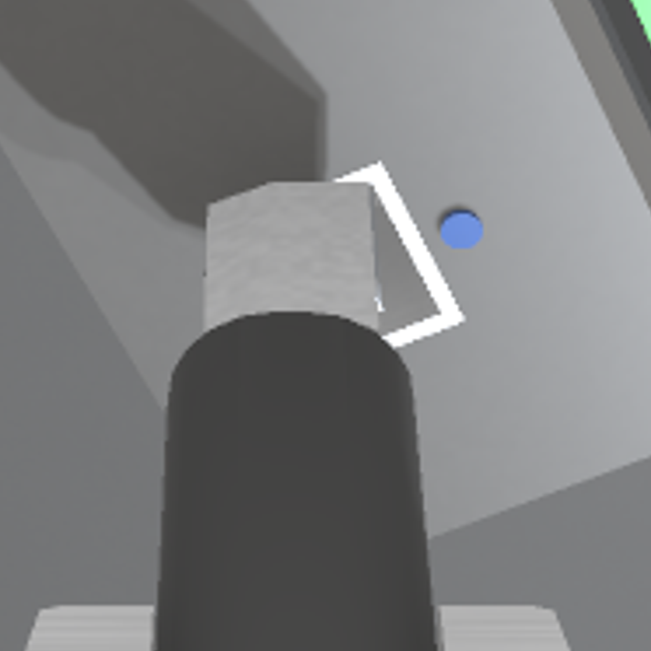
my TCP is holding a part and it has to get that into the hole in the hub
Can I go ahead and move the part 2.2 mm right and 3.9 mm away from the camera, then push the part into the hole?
Not yet. Twist the part 25.6° counterclockwise, as seen from its rear end. Then make that move, and push it straight in.
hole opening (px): x=335, y=277
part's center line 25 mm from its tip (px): x=294, y=614
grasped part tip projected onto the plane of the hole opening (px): x=286, y=210
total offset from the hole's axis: 4.5 mm
